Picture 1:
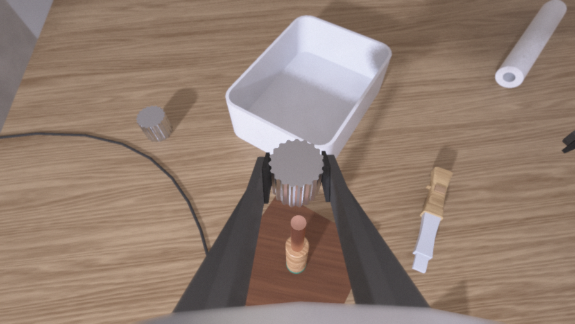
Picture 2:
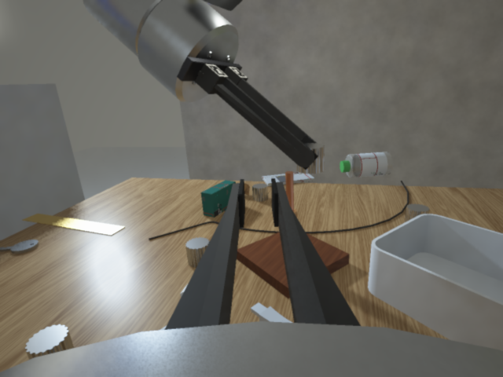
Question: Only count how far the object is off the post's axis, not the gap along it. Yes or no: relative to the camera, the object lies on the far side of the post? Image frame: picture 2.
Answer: No
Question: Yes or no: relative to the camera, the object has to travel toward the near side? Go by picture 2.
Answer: No
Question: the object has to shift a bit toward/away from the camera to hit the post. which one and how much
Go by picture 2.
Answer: away, 3.3 mm
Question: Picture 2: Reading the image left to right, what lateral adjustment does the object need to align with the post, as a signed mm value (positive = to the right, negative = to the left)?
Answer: -17.9 mm
